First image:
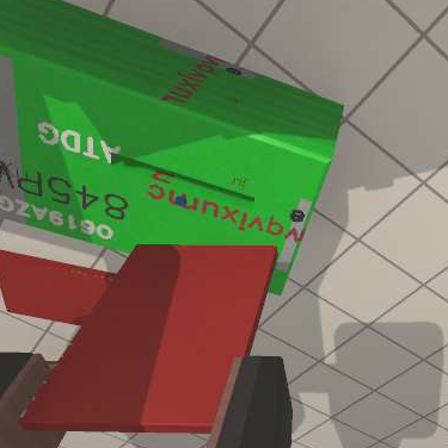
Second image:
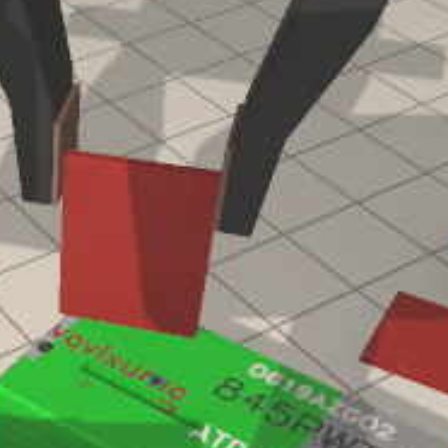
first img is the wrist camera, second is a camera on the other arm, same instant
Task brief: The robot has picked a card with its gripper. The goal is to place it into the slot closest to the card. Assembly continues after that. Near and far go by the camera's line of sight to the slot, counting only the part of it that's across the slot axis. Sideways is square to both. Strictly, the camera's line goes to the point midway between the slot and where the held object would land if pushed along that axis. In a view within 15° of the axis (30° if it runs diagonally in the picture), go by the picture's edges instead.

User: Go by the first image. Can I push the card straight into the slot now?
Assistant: No. Twist the card 21° clockwise, as seen from its back end. Move the card 9.0 mm to the left and 3.7 mm nearer to the camera. Then guide it straight in.
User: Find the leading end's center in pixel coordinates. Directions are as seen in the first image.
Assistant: (208, 248)
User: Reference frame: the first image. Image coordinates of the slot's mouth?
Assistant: (184, 182)
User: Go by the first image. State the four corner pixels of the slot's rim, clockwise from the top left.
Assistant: (111, 152), (254, 197), (251, 209), (110, 165)
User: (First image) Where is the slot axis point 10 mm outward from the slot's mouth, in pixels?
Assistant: (161, 215)
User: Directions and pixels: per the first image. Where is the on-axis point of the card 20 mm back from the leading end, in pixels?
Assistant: (163, 344)
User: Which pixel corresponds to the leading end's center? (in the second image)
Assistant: (127, 323)
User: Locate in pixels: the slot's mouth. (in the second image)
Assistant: (142, 395)
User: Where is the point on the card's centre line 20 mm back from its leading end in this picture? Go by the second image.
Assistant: (136, 228)
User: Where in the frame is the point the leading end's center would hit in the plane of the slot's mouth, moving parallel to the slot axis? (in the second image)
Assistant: (123, 357)
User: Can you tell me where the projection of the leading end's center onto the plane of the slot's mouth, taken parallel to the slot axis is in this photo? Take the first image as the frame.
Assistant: (222, 219)
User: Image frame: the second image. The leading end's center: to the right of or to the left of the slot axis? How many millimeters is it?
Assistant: Left, 4.2 mm
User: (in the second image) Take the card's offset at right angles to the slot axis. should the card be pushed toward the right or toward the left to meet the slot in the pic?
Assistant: toward the right
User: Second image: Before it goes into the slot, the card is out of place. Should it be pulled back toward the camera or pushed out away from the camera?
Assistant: Pulled back
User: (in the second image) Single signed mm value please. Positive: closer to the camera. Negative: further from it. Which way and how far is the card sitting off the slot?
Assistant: -8.8
